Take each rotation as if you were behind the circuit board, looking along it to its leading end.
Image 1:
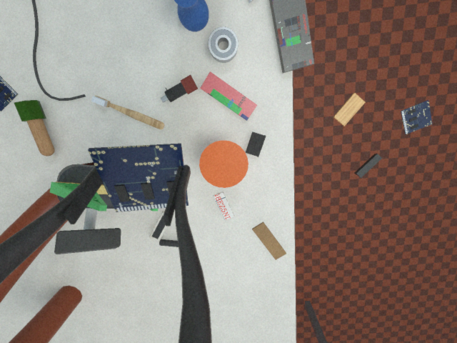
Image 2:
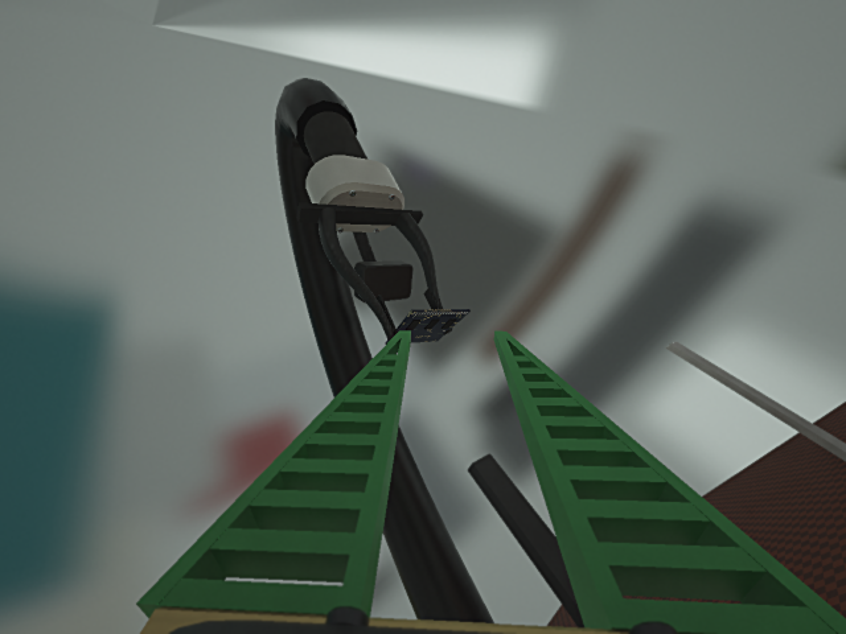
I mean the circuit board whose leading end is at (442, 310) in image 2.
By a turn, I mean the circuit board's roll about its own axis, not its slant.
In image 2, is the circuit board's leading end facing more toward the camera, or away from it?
Toward
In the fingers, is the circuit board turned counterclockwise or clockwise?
Counterclockwise
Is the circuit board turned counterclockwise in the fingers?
Yes
